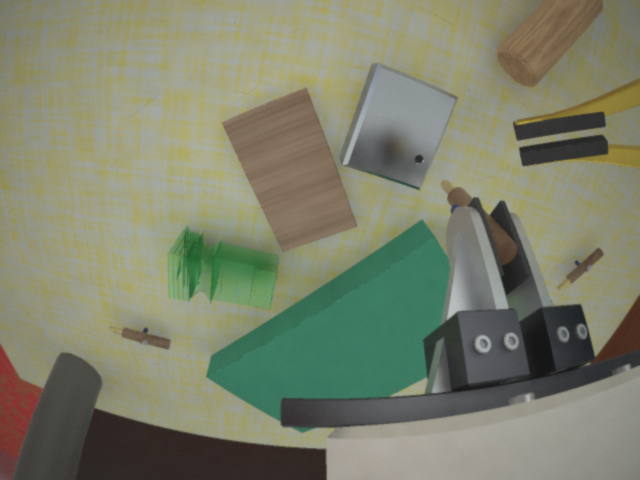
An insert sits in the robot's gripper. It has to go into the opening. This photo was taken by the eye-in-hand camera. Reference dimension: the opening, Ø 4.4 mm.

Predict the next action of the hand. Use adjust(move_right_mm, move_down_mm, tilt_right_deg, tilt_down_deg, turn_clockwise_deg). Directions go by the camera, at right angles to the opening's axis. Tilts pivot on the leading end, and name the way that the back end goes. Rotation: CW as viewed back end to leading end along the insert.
adjust(-1.5, -2.1, 0, -3, 0)
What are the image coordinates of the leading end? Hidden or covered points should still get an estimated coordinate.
[444, 184]
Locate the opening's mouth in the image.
[419, 159]
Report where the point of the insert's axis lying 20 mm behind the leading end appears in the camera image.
[466, 207]
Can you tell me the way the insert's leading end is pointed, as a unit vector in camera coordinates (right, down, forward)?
[-0.04, -0.54, 0.84]
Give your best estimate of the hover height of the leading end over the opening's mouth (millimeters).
28.4 mm
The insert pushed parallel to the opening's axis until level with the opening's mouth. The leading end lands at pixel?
[421, 163]
